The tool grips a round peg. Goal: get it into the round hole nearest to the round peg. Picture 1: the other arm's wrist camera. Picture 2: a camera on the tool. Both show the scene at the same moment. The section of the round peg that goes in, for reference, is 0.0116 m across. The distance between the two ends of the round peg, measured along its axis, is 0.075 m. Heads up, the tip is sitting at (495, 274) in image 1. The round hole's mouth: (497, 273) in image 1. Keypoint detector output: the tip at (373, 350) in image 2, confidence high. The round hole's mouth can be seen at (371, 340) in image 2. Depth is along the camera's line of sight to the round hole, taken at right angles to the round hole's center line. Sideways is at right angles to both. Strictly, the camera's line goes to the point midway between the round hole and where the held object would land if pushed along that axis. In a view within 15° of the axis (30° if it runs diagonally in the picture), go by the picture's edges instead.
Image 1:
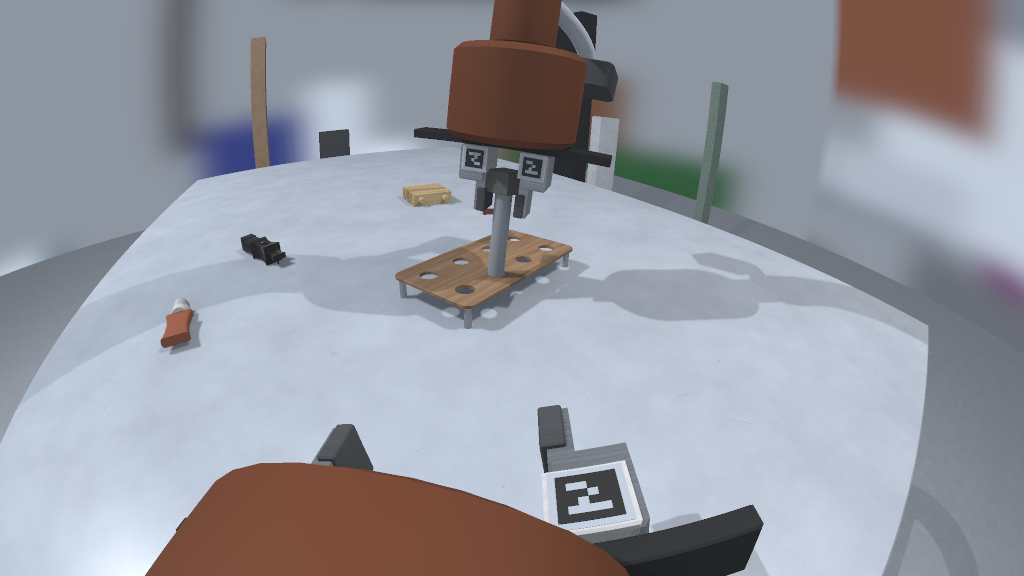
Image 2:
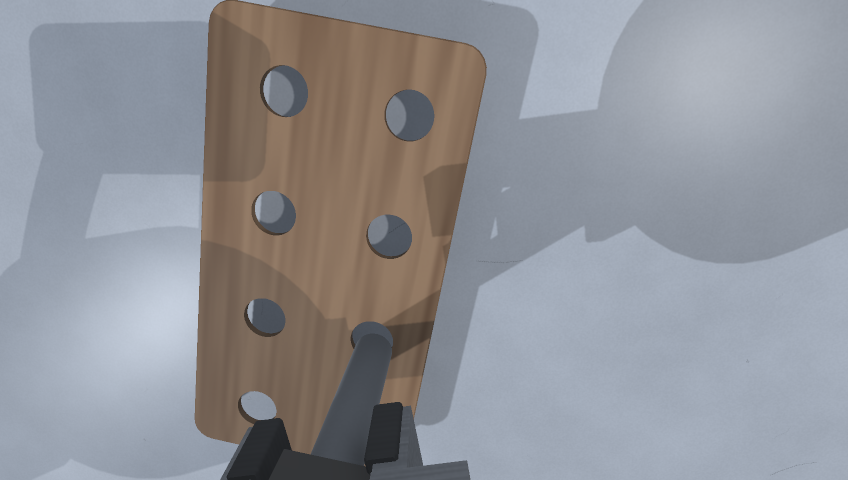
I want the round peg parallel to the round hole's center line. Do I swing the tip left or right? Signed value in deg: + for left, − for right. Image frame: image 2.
-1
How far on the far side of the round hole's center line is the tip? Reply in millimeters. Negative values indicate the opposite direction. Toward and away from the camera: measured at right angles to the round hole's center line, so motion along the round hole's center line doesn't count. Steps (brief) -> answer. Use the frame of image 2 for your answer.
Image 2: tip at (373, 350), round hole at (371, 340)
Image 1: tip at (495, 274), round hole at (497, 273)
Let g be the gap along the axis, d the offset away from image 2's camera, and s the offset to the right in image 2
s ≈ 1.7 mm
In image 2 it looks 2.6 mm out along the axis: 0.52 g + 0.85 d - 0.01 s = 2.6
In image 1 it looks -0.8 mm out along the axis: 0.91 g - 0.28 d - 0.3 s = -0.8
Solving: g = 0.5 mm, d = 2.8 mm
Final answer: 2.8
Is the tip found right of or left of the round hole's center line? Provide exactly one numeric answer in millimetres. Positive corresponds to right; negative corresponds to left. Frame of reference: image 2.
1.7
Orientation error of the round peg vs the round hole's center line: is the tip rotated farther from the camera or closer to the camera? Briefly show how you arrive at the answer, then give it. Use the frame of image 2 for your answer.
Tip at (373, 350)
50 mm back along its center line: (336, 462)
If it were straight, that would be at (327, 471)
The difference has a component of 11.7 px closer to the camera
At about 3.71 px/mm, that's 11.7 / 3.71 = 3.2 mm
Its back end leans asin(3.2 / 50) = 4° that way, so its tip points farther from the camera
Final answer: Farther
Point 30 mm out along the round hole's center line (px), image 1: (498, 233)
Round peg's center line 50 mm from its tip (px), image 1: (502, 206)
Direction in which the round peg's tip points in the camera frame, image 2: [0.05, -0.25, 0.97]
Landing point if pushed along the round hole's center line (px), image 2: (373, 349)
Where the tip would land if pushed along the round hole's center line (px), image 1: (495, 274)
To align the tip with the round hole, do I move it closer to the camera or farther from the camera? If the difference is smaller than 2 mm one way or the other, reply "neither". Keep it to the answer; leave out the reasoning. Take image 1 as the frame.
Farther
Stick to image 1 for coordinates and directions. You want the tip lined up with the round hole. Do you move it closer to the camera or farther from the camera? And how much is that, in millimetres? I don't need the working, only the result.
Farther, 3.1 mm
